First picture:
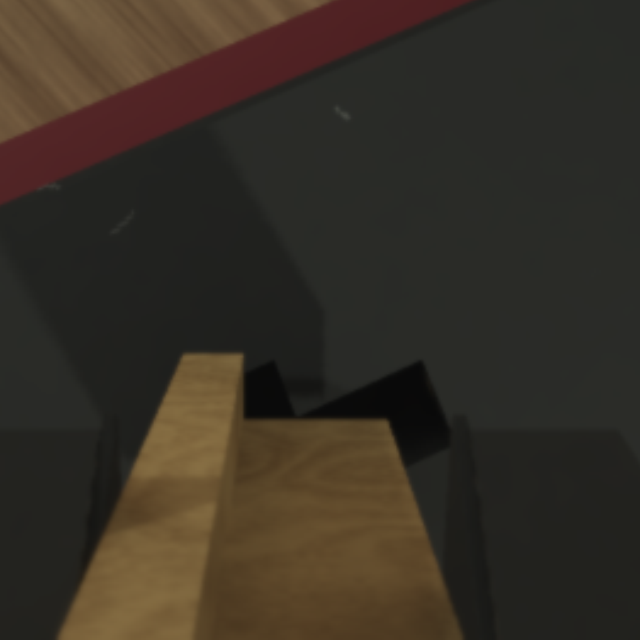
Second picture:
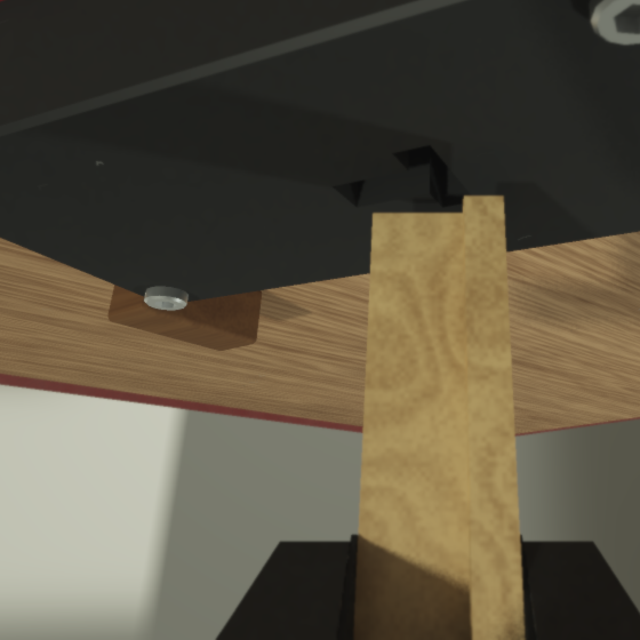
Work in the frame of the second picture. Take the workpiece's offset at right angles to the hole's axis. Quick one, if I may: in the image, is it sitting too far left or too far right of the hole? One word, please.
right

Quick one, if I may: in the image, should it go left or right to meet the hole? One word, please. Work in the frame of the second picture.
left

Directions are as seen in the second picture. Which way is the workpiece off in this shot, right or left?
It's off to the right.

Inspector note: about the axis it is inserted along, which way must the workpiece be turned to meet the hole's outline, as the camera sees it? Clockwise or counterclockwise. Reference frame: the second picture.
counterclockwise
